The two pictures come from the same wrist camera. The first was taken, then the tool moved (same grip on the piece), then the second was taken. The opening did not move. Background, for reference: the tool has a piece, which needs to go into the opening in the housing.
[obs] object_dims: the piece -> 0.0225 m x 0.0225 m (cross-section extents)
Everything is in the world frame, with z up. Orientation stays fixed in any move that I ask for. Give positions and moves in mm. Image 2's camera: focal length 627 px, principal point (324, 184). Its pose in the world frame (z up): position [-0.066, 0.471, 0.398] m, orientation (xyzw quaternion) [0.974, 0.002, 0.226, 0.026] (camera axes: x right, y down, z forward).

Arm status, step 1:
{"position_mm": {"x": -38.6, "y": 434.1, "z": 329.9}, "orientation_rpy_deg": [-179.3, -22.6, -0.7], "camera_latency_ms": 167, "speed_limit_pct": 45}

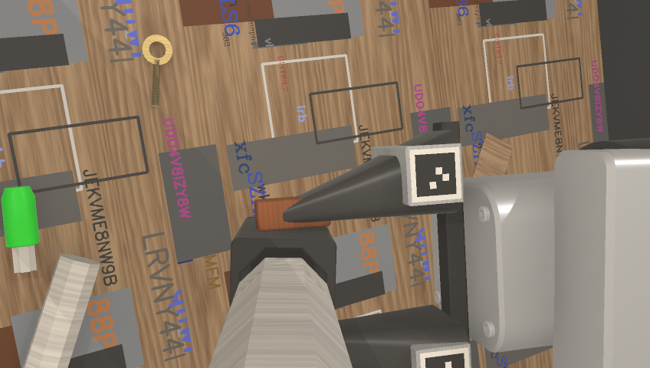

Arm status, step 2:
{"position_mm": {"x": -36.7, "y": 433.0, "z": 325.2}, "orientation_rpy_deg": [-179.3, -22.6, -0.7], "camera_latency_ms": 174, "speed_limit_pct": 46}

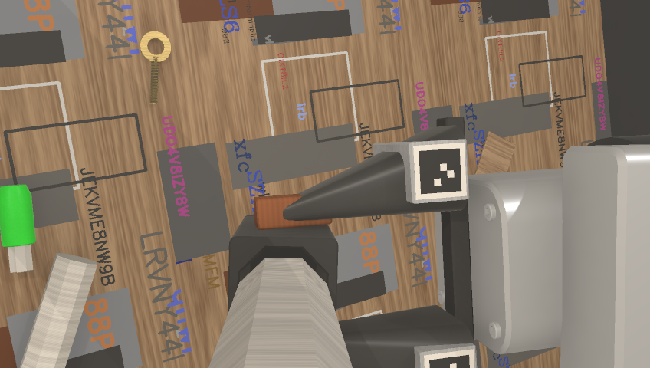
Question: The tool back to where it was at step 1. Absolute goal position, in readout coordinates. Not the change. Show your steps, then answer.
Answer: Now at {"x": -36.7, "y": 433.0, "z": 325.2}
Move by {"x": -1.9, "y": 1.1, "z": 4.7}
x: -36.7 - 1.9 = -38.6
y: 433.0 + 1.1 = 434.1
z: 325.2 + 4.7 = 329.9
Answer: {"x": -38.6, "y": 434.1, "z": 329.9}
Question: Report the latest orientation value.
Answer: [-179.3, -22.6, -0.7]
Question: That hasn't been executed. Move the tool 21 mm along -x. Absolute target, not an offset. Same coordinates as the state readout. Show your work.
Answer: Now at {"x": -36.7, "y": 433.0, "z": 325.2}
Move by {"x": -21.0, "y": 0.0, "z": 0.0}
x: -36.7 - 21.0 = -57.7
y: 433.0 + 0.0 = 433.0
z: 325.2 + 0.0 = 325.2
Answer: {"x": -57.7, "y": 433.0, "z": 325.2}
